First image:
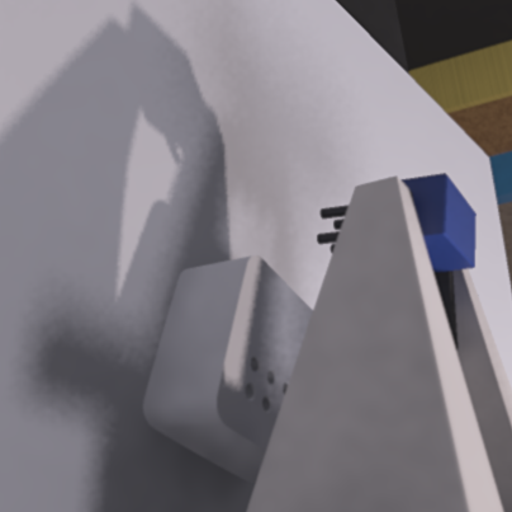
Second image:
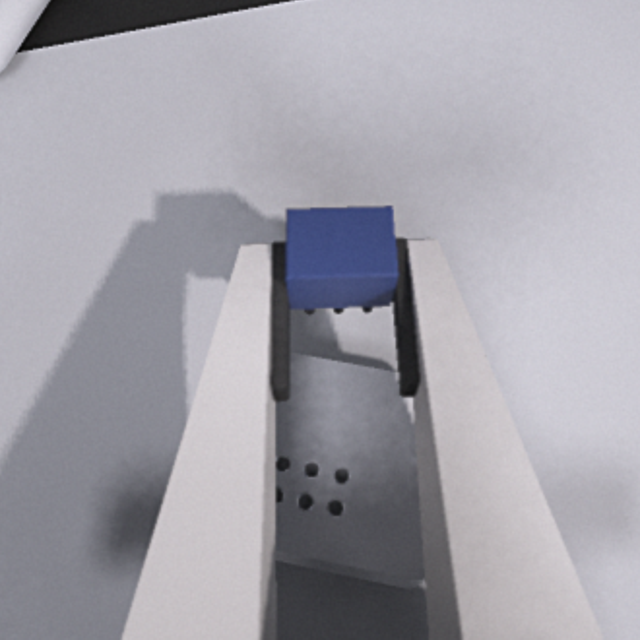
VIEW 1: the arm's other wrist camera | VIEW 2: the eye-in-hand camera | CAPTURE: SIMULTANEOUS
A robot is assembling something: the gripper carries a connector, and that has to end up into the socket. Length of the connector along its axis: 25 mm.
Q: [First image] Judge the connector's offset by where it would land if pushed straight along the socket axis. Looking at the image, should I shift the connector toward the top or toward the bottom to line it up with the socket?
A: Shift it toward the bottom of the image.
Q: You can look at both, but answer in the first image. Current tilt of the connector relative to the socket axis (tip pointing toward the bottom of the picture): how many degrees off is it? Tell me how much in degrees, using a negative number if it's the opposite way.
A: -6
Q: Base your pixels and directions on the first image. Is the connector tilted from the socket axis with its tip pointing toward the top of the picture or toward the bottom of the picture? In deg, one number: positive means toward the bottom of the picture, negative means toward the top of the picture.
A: -6
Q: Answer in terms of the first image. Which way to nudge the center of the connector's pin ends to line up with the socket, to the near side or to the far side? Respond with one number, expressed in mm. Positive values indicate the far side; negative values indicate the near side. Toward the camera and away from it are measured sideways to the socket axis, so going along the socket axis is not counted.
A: -16.9
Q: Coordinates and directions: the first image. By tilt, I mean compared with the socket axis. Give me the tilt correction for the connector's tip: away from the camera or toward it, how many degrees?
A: Toward the camera, 2°
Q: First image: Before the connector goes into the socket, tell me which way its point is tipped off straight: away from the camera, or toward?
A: Away
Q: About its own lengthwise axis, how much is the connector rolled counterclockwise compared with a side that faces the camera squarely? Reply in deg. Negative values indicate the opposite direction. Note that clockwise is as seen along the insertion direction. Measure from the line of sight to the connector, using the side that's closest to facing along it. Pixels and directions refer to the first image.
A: -26
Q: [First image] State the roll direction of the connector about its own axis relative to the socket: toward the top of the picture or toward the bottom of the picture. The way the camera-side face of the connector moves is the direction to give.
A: Down
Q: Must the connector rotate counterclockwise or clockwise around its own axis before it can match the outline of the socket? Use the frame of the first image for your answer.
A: Clockwise
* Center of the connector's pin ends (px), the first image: (334, 237)
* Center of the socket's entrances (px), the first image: (269, 390)
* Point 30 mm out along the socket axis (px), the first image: (434, 371)
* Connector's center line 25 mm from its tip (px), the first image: (459, 222)
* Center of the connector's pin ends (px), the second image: (338, 294)
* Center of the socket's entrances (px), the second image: (308, 485)
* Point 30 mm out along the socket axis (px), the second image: (303, 440)
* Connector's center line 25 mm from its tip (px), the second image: (340, 241)
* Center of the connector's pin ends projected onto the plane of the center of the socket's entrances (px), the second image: (337, 314)
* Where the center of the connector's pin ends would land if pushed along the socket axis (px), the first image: (294, 245)
